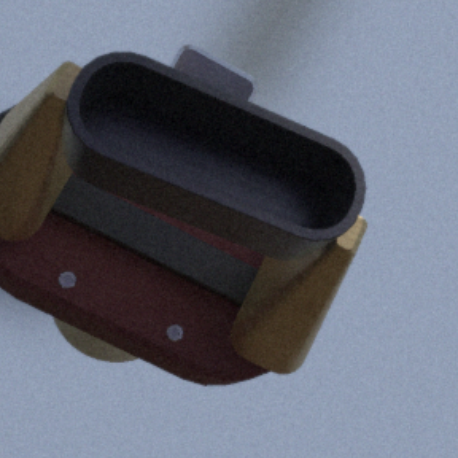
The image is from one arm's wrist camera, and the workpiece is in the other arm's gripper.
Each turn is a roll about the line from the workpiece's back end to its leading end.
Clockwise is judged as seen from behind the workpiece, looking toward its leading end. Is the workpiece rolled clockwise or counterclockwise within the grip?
clockwise

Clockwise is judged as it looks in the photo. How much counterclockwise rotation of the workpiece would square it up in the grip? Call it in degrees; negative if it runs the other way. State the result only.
-5.4
